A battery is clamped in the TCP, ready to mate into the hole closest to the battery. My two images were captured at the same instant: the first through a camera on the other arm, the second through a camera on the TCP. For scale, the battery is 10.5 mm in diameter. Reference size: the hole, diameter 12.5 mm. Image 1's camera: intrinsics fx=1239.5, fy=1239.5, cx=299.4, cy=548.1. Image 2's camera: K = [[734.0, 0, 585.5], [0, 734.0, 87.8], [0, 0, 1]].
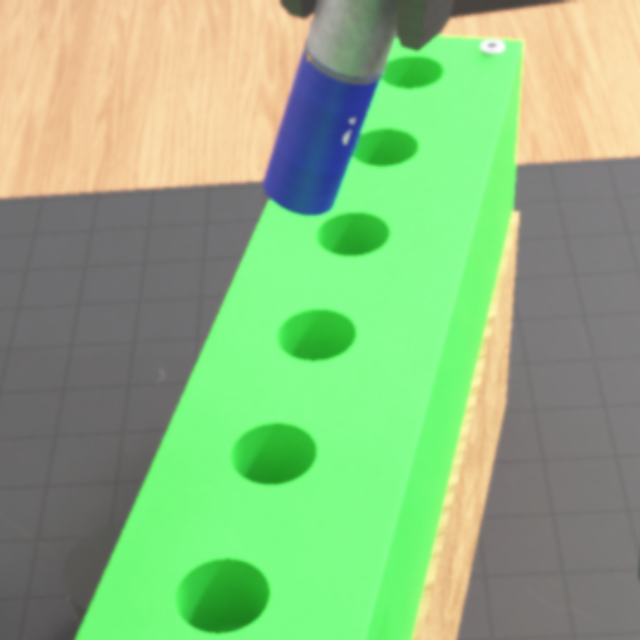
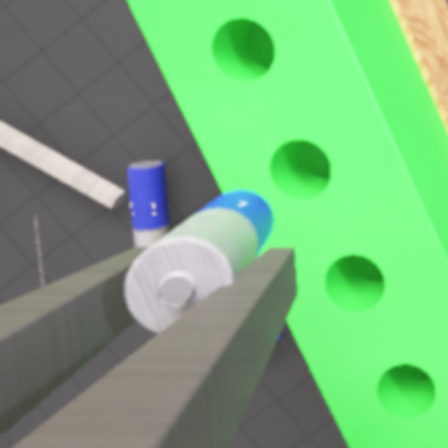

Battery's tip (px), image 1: (298, 193)
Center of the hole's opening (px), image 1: (316, 334)
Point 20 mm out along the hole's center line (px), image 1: (307, 226)
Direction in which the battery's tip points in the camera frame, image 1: [-0.27, 0.58, 0.77]
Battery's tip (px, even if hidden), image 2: (240, 221)
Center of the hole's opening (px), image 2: (300, 169)
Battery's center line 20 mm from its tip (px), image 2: (218, 244)
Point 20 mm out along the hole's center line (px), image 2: (256, 200)
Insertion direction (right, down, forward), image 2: [0.00, -0.16, 0.99]
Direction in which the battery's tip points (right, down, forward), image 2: [-0.30, 0.01, 0.95]
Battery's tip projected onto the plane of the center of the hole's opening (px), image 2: (301, 176)
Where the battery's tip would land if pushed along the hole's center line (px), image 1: (311, 340)
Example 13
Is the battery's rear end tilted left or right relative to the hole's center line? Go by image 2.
Right
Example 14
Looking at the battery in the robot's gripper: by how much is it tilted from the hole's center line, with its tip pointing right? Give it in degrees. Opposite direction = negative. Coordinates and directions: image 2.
-17.5
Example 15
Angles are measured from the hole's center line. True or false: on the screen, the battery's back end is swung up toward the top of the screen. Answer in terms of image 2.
True
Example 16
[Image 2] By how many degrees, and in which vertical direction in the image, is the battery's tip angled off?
9.6° down
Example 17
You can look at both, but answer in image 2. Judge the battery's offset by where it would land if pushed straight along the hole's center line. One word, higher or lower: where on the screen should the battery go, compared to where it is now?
higher
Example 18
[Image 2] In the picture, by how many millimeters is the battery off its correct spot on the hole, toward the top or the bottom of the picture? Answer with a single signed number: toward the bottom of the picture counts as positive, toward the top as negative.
+1.5 mm
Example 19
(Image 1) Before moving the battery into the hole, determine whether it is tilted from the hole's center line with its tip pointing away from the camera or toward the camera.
Away
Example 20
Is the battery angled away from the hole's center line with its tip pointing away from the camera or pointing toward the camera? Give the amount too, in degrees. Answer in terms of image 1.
3.6° away
